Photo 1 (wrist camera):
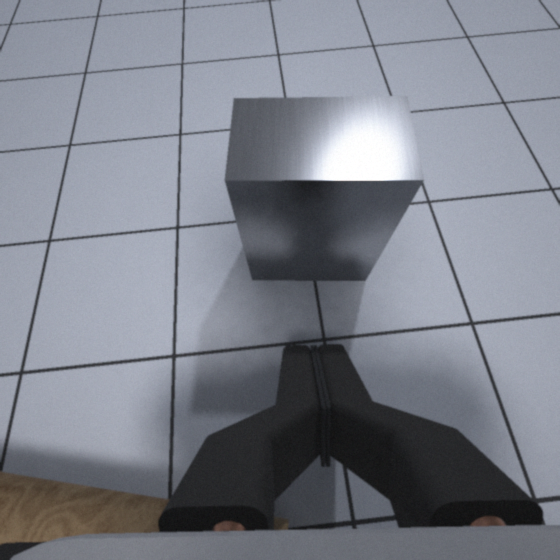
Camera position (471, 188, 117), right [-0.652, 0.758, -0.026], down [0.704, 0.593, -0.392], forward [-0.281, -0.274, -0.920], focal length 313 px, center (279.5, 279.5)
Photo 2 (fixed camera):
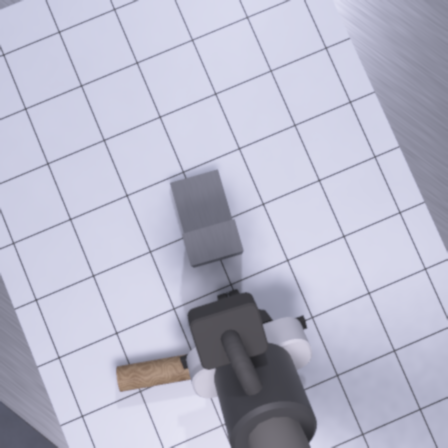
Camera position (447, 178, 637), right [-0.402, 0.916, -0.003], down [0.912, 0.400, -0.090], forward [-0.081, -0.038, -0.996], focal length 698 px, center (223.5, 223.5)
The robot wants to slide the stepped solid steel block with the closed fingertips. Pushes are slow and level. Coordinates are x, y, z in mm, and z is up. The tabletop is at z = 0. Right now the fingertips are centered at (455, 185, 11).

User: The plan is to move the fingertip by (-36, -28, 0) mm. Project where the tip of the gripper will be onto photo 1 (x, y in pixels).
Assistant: (314, 246)

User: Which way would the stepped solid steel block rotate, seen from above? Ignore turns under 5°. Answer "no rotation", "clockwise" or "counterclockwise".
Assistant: no rotation

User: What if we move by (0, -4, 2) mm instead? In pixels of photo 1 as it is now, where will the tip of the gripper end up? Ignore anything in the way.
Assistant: (305, 360)

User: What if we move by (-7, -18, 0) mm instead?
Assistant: (285, 317)

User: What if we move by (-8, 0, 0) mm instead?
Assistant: (327, 351)

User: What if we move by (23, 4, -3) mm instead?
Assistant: (278, 435)

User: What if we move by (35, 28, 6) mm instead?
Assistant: (316, 550)

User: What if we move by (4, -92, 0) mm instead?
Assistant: (127, 224)
